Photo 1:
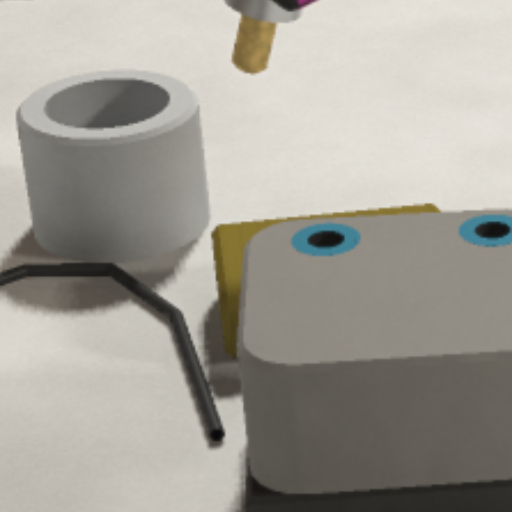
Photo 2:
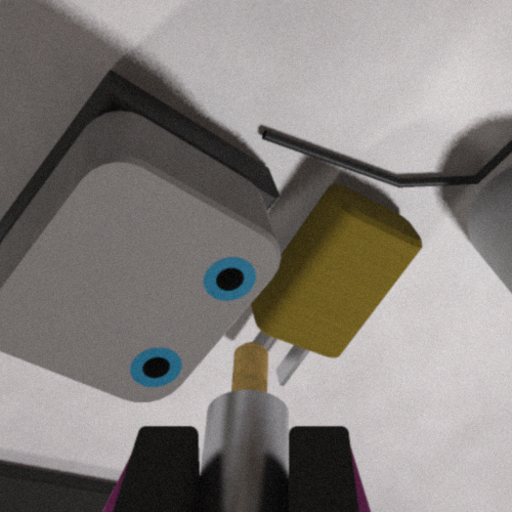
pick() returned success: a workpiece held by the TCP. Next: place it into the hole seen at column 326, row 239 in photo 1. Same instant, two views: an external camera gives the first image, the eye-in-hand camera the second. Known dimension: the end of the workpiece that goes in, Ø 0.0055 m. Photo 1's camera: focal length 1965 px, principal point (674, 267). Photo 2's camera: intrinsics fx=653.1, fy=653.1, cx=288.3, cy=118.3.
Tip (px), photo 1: (248, 67)
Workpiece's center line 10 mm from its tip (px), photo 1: (261, 10)
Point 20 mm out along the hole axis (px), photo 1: (317, 131)
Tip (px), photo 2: (251, 349)
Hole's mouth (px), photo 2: (230, 279)
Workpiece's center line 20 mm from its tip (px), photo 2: (244, 475)
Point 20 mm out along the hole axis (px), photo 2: (243, 343)
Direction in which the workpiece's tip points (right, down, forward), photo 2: [0.00, -0.57, 0.82]
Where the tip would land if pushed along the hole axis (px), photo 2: (224, 229)
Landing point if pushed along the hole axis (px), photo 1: (266, 268)

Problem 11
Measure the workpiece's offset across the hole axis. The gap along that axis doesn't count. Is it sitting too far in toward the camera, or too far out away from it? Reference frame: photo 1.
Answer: Too far in toward the camera

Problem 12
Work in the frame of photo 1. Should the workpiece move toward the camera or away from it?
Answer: away

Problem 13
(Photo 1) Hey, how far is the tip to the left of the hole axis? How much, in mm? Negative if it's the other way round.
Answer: +10

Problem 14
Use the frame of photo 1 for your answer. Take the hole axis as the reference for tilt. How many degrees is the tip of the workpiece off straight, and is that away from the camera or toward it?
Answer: 3.5°, away from the camera

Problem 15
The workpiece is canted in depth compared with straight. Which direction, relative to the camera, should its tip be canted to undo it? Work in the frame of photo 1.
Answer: Toward the camera

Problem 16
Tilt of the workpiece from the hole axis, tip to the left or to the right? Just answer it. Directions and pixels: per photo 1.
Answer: Left

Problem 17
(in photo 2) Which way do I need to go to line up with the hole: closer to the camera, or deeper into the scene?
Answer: Deeper into the scene.

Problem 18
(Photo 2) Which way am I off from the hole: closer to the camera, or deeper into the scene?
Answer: Closer to the camera.
